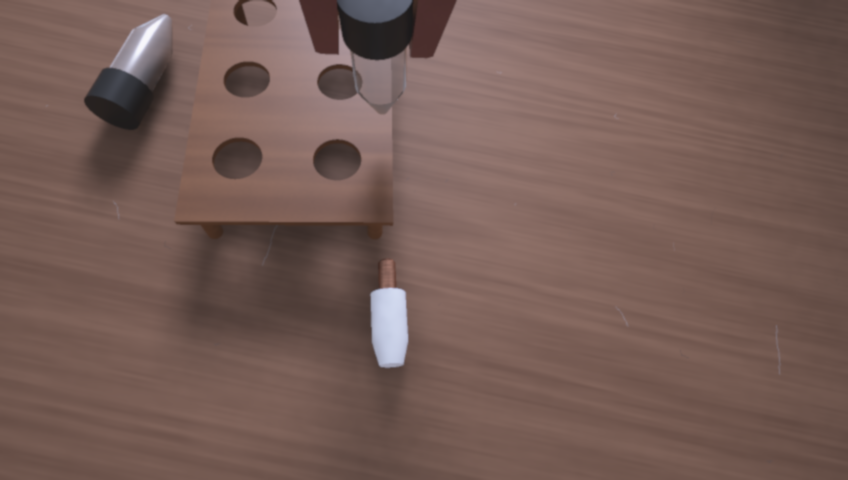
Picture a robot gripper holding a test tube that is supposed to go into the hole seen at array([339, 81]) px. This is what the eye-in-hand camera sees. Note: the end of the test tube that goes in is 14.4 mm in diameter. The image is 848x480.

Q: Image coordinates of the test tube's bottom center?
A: [382, 109]
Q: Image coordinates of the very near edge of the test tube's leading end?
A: [382, 114]
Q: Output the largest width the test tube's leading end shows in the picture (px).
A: 12 px
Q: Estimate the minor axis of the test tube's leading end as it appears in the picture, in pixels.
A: 10 px
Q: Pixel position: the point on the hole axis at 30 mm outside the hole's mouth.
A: [333, 8]
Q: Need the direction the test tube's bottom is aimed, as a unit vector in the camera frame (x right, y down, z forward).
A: [-0.03, 0.33, 0.94]
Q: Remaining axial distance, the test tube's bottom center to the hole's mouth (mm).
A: 10 mm
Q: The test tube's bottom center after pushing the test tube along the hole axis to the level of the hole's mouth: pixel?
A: [381, 129]
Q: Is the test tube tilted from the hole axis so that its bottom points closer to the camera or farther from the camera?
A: farther
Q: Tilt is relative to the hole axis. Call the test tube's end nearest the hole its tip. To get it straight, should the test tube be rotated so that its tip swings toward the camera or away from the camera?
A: Toward the camera
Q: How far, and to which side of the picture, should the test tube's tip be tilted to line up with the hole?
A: 3° to the left
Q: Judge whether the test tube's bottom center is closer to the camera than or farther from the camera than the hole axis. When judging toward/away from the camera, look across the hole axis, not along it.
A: closer
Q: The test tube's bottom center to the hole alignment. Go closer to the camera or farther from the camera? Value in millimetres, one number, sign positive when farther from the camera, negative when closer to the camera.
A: 19
